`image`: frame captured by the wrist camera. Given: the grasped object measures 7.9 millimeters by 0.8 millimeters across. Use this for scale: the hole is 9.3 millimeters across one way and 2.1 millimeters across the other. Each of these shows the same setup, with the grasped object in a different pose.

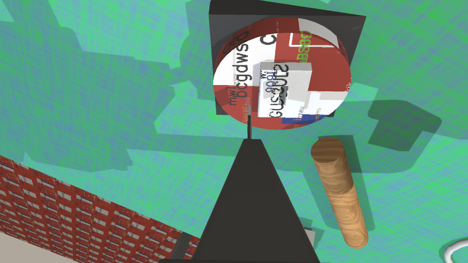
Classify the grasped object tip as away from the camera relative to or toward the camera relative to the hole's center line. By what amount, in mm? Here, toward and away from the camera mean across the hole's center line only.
Toward, 1.1 mm
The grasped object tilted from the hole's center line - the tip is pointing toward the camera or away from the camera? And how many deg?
0°
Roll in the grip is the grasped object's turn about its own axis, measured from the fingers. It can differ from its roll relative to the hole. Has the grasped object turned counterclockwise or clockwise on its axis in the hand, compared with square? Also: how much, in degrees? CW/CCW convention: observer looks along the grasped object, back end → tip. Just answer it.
Counterclockwise, 4°
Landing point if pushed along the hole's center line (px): (250, 95)
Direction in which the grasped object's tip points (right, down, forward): [0.06, -0.79, 0.61]

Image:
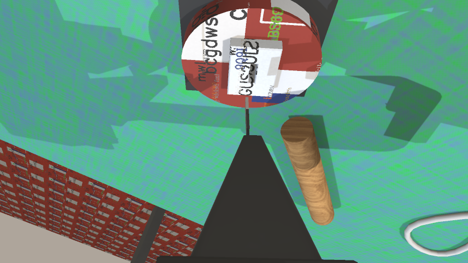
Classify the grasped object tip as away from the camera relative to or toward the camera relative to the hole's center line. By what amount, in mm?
Toward, 0.3 mm
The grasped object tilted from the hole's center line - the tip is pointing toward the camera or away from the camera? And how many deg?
Toward, 10°
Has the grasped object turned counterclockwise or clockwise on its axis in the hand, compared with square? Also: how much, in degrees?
0°
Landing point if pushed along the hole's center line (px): (246, 73)
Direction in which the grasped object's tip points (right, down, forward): [-0.02, -0.92, 0.40]
